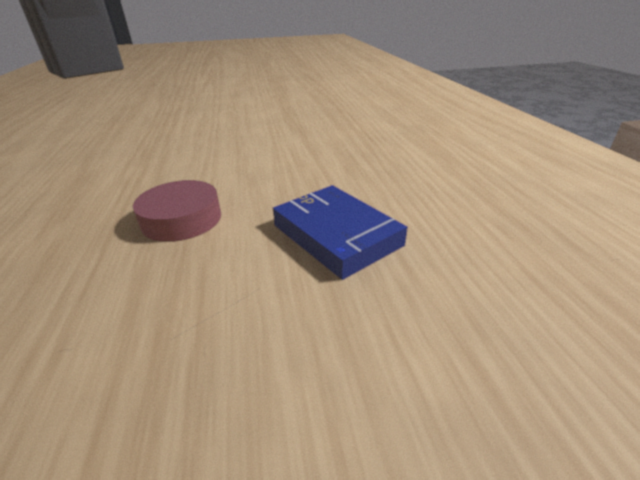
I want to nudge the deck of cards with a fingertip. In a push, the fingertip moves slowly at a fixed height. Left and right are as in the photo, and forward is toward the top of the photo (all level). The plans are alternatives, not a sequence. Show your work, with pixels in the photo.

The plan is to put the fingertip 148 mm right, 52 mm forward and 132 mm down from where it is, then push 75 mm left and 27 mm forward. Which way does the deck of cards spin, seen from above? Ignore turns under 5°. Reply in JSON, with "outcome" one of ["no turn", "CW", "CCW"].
Center of mass: [336, 226]
Path: [436, 270] to [320, 248]
Looking along the push, its line passes 26 mm left of the center of mass.
Pushing on the left turns it clockwise.
Answer: {"outcome": "CW"}

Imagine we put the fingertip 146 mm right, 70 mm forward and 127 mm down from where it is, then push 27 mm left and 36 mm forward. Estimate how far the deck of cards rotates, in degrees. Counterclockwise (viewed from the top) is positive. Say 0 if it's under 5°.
Center of mass: [336, 226]
Path: [428, 248] to [380, 220]
Looking along the push, its line passes 29 mm right of the center of mass.
Pushing on the right turns it counterclockwise.
Answer: 21
